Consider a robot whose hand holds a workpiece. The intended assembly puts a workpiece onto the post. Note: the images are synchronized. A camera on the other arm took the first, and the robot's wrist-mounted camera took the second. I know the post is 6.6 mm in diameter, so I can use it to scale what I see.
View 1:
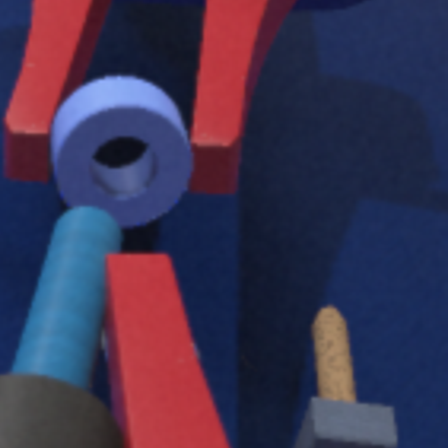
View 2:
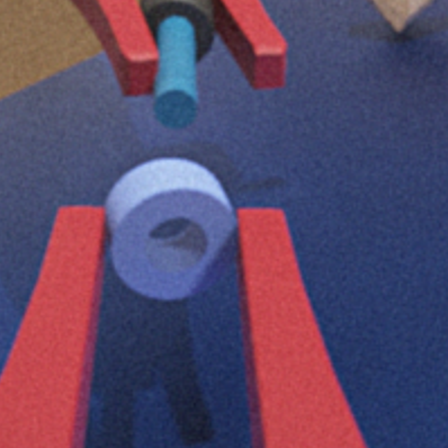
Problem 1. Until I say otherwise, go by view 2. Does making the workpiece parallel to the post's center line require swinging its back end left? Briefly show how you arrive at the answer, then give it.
Leading end at (164, 213)
10 mm back along its center line: (179, 254)
If it were straight, that would be at (163, 255)
The difference has a component of 16.2 px right
At about 8.39 px/mm, that's 16.2 / 8.39 = 1.9 mm
Its back end leans asin(1.9 / 10) = 11° that way, so its leading end points left
Answer: Yes
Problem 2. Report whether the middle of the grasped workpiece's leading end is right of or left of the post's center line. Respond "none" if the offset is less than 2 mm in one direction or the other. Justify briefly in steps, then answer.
Leading end at (164, 213), post at (175, 109)
Gap along the axis ≈ 24.3 mm
Pushed straight on, it lands at (166, 133)
Its miss has a component of 8.7 px left
Scale that way ≈ 6.67 px/mm
Offset = 8.7 / 6.67 = 1.3 mm
Answer: none
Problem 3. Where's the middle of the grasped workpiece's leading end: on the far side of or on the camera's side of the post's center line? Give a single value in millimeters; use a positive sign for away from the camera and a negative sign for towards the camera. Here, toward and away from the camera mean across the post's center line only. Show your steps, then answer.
View 2: leading end at (164, 213), post at (175, 109)
View 1: leading end at (123, 167), post at (87, 236)
Let g be the gap along the axis, d the offset away from view 2's camera, and s the offset to the right in view 2
s ≈ -1.3 mm
In view 2 it looks 13.4 mm out along the axis: 0.4 g + 0.92 d + 0.01 s = 13.4
In view 1 it looks 8.6 mm out along the axis: 0.49 g - 0.86 d - 0.17 s = 8.6
Solving: g = 24.2 mm, d = 4.1 mm
Answer: +4.1
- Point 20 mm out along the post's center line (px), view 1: (109, 150)
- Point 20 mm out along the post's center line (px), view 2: (175, 171)
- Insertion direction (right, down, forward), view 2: [0.01, -0.31, 0.95]
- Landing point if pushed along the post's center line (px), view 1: (100, 273)
